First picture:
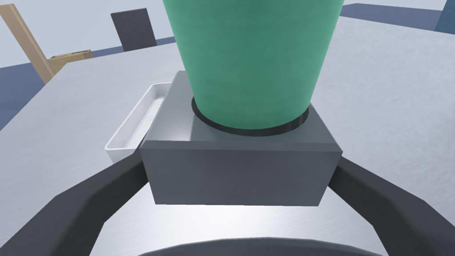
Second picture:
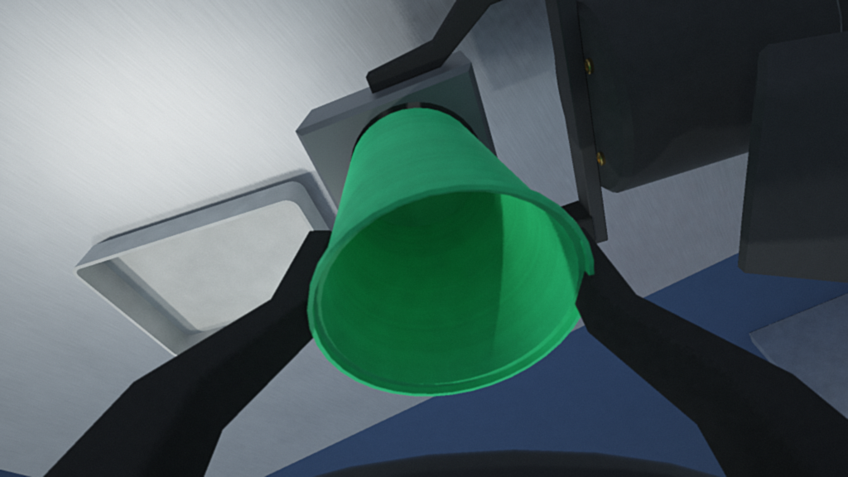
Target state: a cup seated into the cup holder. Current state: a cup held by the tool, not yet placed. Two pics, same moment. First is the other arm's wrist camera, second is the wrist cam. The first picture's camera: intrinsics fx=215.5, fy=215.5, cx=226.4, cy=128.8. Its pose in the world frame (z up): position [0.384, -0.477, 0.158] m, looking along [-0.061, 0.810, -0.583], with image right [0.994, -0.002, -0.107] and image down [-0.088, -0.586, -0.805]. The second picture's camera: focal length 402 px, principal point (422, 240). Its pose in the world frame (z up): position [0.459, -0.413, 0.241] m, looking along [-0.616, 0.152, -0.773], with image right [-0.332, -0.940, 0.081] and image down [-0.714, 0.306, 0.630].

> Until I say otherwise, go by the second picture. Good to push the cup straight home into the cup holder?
Not yet. Swing the cup's back end 5° left and 4° toward the camera, pivoting on its leading end. Then slide it straight in.
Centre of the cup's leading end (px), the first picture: (251, 93)
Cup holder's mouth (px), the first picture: (249, 101)
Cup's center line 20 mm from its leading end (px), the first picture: (251, 43)
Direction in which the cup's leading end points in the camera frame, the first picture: [0.08, 0.76, 0.64]
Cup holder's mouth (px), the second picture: (417, 170)
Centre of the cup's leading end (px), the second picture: (416, 173)
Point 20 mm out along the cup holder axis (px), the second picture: (419, 194)
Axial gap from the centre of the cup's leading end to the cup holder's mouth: 4 mm
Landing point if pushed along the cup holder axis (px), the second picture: (416, 169)
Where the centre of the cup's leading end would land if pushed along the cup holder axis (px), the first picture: (250, 100)
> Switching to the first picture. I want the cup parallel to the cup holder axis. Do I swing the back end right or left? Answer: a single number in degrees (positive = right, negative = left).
5
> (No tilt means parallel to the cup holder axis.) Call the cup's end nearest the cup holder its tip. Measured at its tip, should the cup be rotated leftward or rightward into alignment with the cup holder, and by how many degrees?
Leftward, 5°
